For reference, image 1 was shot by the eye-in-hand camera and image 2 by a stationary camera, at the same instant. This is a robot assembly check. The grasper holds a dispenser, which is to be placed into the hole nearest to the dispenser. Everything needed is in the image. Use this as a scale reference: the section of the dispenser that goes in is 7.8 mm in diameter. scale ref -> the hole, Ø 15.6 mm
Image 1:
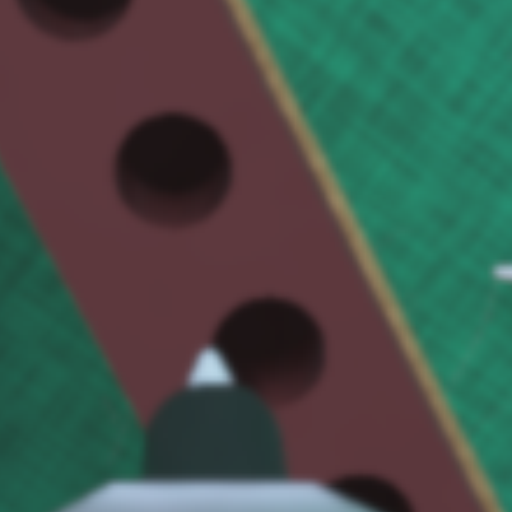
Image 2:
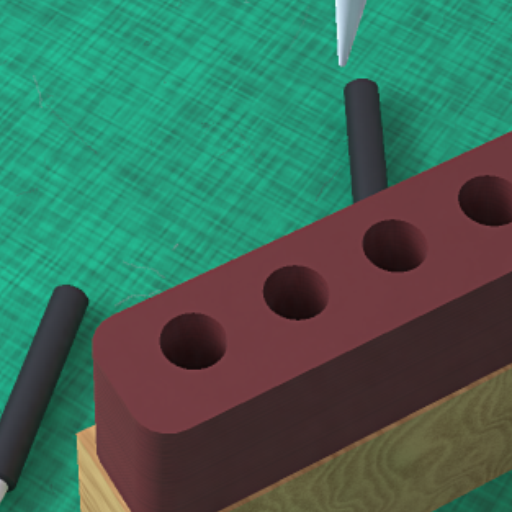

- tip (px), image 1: (209, 359)
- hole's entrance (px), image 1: (173, 171)
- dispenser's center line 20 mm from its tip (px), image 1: (212, 422)
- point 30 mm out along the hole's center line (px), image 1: (172, 216)
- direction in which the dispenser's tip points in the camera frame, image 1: [0.00, -0.23, 0.97]
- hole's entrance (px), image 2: (296, 292)
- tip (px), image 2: (342, 63)
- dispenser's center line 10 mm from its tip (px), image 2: (346, 29)
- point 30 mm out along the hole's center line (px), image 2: (305, 214)
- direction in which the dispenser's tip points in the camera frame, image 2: [0.00, 0.60, 0.80]
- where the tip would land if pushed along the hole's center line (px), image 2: (314, 278)
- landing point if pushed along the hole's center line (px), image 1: (201, 205)
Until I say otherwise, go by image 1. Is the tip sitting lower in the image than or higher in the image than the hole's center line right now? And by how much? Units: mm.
5 mm lower
